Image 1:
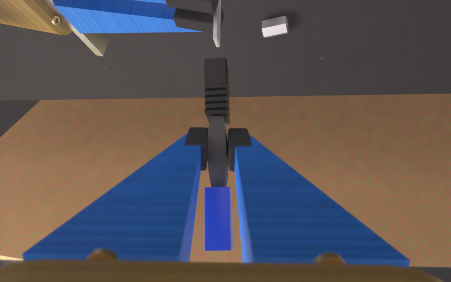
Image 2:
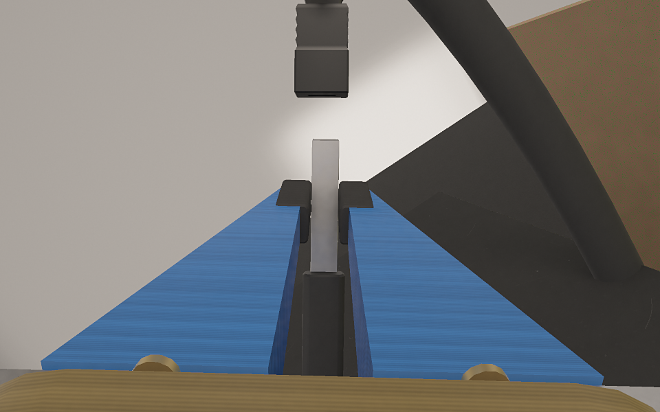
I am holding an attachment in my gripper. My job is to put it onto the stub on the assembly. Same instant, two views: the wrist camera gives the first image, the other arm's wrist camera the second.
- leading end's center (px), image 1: [217, 66]
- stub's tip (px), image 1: [216, 43]
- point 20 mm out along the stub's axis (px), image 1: [215, 83]
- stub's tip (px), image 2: [325, 139]
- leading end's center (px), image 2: [321, 95]
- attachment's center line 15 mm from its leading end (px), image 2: [322, 42]
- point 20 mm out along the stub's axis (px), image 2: [326, 68]
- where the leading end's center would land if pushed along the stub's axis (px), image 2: [321, 139]
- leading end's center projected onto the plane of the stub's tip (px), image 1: [217, 41]
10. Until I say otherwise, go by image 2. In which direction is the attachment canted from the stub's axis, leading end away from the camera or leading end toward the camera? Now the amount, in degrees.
1.8 degrees toward
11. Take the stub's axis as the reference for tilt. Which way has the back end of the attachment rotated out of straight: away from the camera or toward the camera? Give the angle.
Away from the camera, 1.8°
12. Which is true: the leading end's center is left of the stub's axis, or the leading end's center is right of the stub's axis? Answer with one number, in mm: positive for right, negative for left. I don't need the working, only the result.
-1.3
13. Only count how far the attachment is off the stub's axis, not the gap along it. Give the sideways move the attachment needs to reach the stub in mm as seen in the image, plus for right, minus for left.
+1.3 mm
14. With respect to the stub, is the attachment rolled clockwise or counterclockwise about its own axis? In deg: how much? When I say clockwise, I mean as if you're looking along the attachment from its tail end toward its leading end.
3.8 degrees clockwise
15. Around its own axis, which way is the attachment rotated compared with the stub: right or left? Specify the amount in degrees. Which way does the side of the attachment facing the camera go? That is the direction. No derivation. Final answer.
3.8 degrees left
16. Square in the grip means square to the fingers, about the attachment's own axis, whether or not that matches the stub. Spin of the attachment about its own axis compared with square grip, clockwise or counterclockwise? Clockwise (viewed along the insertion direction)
counterclockwise
